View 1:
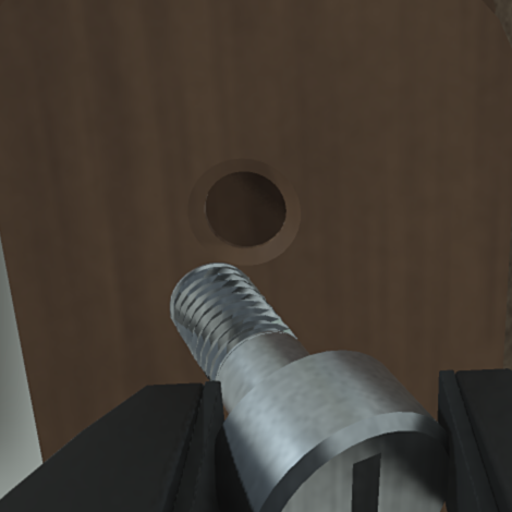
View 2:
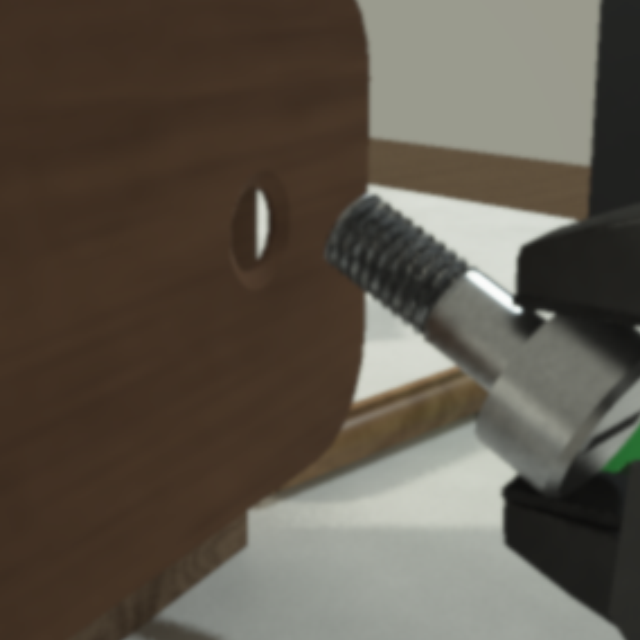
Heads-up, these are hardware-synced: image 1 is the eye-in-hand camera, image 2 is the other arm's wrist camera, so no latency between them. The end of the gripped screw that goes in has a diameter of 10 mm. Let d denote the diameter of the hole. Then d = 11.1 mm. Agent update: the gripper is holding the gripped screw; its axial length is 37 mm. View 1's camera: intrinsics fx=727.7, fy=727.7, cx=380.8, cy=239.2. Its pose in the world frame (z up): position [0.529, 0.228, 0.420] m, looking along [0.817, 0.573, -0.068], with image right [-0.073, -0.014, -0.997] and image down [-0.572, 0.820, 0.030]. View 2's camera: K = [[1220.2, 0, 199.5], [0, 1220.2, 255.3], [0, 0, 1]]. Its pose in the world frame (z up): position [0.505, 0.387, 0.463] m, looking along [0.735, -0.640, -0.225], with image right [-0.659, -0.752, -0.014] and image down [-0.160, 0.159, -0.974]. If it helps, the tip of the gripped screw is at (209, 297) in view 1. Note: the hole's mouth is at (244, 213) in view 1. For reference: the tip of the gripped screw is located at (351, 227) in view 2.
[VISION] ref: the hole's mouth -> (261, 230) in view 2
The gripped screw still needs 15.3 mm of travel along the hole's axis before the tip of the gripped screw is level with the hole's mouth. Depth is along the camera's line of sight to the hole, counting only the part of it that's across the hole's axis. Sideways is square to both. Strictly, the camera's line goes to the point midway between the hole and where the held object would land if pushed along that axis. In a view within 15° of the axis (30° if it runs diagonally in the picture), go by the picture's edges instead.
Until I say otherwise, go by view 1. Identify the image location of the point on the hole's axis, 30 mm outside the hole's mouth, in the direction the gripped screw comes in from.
(212, 304)

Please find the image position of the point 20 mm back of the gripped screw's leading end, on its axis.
(279, 397)

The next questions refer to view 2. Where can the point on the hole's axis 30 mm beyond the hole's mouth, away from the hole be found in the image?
(491, 256)

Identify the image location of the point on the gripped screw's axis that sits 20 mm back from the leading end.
(486, 331)

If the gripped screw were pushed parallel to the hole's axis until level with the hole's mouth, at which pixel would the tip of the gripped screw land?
(237, 215)

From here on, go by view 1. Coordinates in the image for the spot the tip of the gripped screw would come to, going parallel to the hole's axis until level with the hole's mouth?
(226, 253)

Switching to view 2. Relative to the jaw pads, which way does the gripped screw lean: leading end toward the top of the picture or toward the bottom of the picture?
Up

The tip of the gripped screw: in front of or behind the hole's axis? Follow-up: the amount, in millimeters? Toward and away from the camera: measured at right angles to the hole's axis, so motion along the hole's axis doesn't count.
6.1 mm in front

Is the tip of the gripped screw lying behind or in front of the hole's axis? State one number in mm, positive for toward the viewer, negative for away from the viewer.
6.1

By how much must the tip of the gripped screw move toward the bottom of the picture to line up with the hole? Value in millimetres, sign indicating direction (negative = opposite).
1.5

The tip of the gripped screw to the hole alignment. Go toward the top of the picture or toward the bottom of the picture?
Down

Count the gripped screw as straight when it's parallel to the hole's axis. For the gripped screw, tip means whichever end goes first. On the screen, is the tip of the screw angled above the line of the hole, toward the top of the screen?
Yes

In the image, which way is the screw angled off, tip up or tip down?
Tip up

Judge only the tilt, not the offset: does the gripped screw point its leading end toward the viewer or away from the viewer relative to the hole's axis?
Away

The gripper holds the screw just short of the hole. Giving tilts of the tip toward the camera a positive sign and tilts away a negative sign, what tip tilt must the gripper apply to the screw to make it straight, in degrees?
+3°
